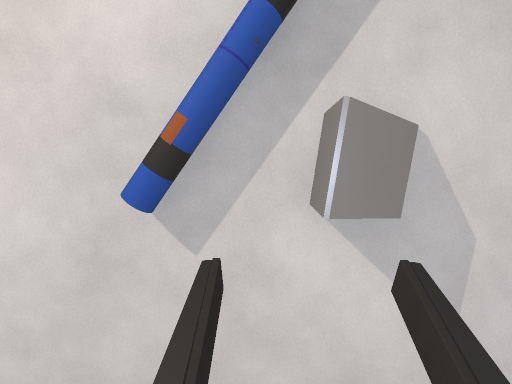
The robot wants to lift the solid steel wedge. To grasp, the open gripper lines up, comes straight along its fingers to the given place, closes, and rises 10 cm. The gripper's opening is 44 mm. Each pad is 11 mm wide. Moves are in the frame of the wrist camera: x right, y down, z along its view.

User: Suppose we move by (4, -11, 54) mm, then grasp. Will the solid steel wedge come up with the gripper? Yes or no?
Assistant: No

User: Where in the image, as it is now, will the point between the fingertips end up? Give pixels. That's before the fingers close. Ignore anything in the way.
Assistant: (295, 214)

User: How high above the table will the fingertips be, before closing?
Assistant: 11 mm

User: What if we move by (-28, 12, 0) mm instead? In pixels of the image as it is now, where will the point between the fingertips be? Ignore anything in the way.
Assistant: (199, 321)

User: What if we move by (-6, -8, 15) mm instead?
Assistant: (279, 233)

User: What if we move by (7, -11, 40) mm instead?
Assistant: (309, 219)

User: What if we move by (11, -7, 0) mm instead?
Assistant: (349, 247)
